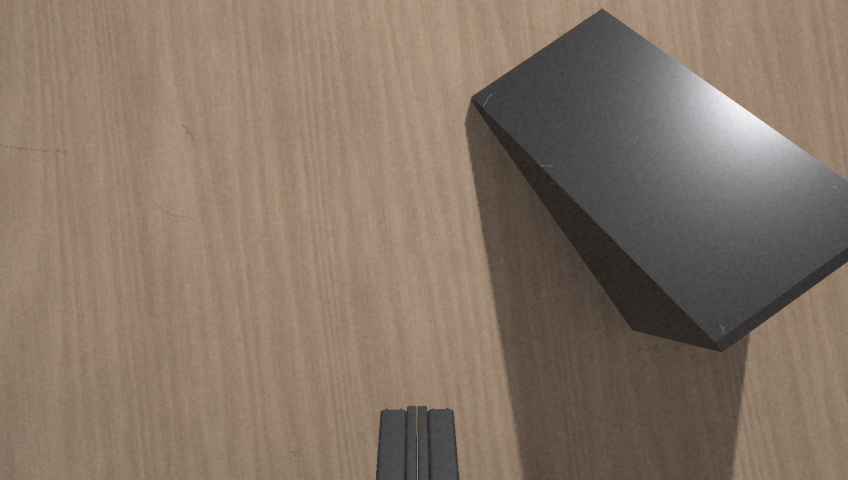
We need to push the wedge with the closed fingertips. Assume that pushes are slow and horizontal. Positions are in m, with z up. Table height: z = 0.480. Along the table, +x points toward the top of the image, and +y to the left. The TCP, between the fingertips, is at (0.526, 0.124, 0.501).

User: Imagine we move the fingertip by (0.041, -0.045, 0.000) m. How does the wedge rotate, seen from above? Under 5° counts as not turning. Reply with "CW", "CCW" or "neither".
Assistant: neither
